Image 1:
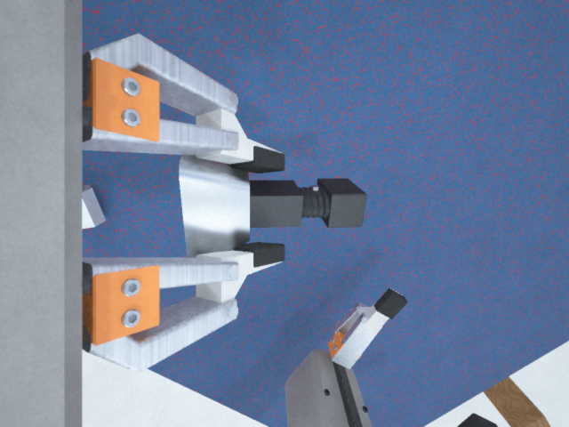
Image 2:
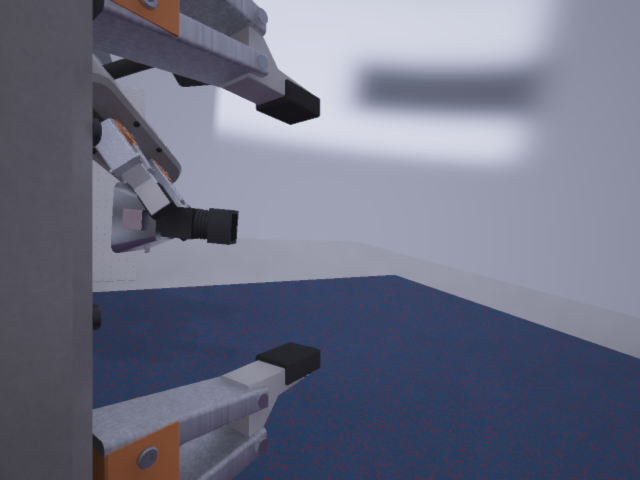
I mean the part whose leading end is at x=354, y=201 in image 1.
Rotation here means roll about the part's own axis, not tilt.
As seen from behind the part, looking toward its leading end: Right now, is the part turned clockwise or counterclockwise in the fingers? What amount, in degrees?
23° clockwise
